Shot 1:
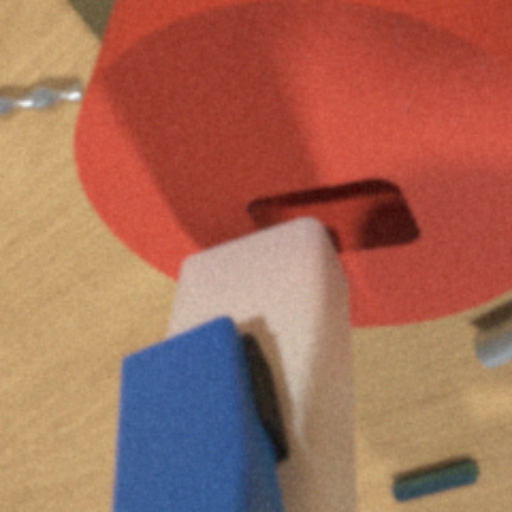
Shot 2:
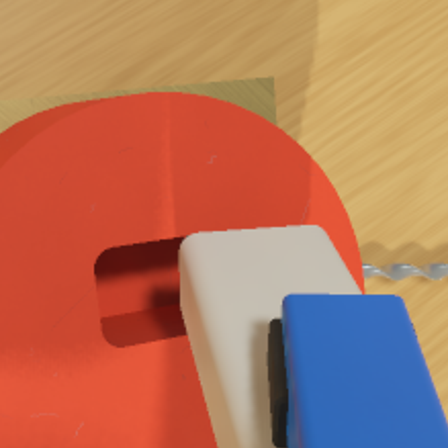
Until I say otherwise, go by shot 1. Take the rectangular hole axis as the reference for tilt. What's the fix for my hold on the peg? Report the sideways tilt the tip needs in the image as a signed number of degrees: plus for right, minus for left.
4°
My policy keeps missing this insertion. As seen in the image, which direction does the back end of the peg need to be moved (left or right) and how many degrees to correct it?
Left, 4 degrees
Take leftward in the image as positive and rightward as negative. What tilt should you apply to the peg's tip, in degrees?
-4°
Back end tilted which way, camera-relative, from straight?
Toward the camera.
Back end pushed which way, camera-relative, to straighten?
Away from the camera.
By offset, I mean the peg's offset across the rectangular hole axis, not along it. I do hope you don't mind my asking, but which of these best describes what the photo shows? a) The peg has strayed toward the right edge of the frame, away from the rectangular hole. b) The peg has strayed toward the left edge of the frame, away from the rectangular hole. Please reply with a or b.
b
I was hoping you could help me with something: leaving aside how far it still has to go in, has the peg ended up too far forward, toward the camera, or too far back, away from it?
back
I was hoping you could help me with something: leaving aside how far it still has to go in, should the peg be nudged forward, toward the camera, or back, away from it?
forward
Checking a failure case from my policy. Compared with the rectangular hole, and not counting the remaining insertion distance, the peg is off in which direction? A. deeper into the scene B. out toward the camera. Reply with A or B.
A
